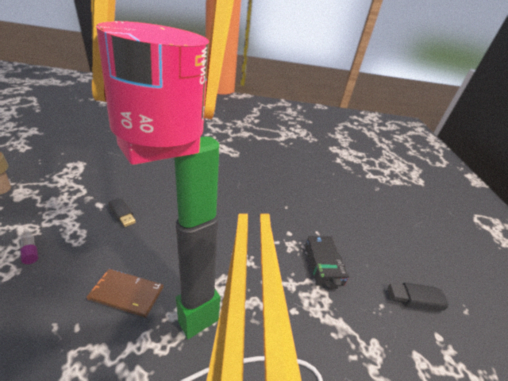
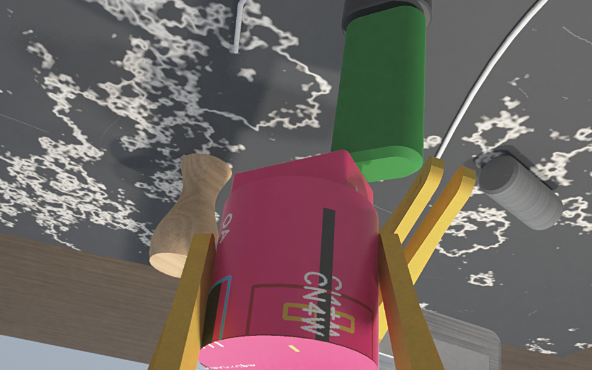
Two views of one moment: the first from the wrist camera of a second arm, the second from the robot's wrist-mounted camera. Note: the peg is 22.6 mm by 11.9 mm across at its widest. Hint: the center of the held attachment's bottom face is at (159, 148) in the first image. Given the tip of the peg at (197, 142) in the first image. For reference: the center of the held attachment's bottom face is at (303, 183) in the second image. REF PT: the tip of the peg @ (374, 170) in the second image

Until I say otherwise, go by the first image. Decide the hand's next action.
Tilt the held attachment's tail end 3.4° left, pivoting on its leading end. Shift the held attachment 17 mm right and 6 mm to the far side. Then guide it straight on.
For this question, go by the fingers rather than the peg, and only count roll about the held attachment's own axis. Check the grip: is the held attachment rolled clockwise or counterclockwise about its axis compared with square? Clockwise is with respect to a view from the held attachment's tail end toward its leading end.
Counterclockwise
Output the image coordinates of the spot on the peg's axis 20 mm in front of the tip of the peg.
(196, 101)
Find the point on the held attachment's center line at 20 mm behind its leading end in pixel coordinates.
(158, 103)
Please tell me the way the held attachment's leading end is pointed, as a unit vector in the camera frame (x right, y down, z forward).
[-0.17, 0.80, 0.58]
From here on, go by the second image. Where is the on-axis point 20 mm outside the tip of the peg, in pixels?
(368, 247)
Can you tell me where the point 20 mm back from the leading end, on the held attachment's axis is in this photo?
(297, 256)
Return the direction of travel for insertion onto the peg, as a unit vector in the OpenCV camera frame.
[0.14, -0.84, 0.53]
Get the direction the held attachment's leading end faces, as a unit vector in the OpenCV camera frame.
[0.08, -0.82, 0.56]
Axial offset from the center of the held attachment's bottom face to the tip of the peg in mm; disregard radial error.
1 mm
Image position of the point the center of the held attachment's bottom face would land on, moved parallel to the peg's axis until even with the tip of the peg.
(304, 179)
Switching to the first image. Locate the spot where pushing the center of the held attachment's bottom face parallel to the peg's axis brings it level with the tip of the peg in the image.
(159, 150)
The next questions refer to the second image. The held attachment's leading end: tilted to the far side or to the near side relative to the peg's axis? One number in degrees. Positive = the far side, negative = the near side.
1.8
